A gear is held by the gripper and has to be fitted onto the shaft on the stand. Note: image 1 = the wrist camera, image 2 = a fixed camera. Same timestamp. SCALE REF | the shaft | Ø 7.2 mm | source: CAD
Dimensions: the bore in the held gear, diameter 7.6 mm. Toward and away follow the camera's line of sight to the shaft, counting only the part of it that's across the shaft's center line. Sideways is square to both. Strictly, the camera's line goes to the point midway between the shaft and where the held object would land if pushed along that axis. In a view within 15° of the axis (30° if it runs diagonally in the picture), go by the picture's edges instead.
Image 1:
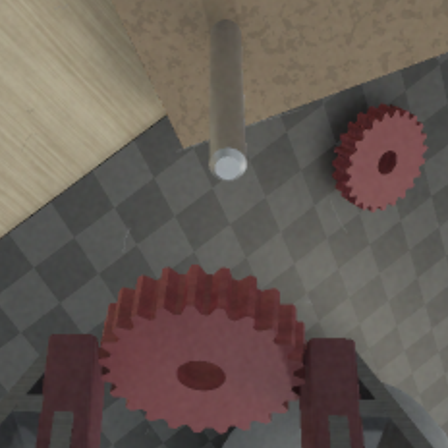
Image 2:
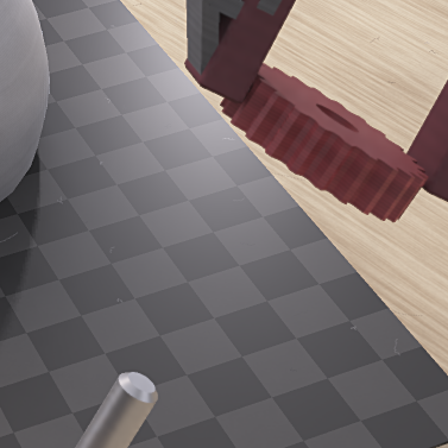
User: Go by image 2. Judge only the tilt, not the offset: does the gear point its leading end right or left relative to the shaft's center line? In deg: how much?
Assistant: 2.1 deg left
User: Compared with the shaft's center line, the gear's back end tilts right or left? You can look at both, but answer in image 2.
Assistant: right
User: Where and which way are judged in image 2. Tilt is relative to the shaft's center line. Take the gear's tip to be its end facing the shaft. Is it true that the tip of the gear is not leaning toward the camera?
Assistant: No
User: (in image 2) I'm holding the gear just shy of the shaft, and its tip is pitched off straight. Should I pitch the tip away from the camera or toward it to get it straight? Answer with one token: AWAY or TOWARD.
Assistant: AWAY
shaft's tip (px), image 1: (227, 168)
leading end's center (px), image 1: (205, 336)
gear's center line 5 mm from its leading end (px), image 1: (202, 362)
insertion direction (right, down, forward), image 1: [0.00, -0.78, 0.62]
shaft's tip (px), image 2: (141, 382)
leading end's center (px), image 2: (308, 160)
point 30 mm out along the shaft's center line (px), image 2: (233, 234)
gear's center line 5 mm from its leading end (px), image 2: (327, 133)
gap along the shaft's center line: 46 mm
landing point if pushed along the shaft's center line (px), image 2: (163, 391)
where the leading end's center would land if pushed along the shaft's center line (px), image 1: (207, 167)
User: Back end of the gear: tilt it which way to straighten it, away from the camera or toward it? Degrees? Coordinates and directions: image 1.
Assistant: Toward the camera, 6.0°
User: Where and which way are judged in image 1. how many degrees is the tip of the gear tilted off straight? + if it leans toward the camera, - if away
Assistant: +6.0°
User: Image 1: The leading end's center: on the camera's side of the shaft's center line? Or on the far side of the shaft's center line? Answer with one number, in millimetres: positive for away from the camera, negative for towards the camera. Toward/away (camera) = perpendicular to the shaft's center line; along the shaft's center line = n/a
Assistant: 0
